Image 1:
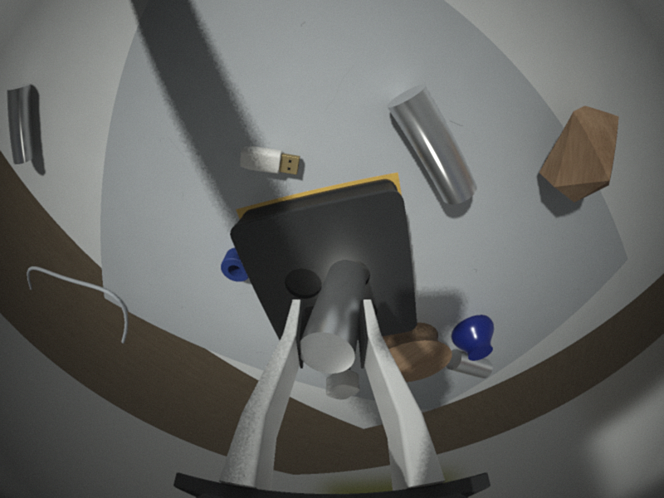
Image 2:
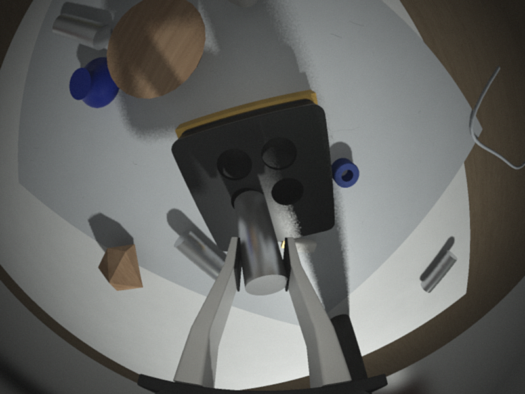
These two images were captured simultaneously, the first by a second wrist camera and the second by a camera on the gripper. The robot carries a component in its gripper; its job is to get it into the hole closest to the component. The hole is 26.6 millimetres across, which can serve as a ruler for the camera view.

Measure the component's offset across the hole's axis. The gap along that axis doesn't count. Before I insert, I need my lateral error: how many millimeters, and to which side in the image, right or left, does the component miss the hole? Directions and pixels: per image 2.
3 mm, right
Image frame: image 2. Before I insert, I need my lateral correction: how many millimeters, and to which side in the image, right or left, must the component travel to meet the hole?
3 mm, left
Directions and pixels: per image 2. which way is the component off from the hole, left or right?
right
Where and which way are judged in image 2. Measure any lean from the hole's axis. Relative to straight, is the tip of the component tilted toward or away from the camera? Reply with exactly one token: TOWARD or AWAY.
TOWARD
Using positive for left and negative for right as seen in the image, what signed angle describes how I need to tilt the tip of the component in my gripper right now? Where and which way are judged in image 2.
-7°
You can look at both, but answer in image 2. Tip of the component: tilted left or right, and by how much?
Left by 7°
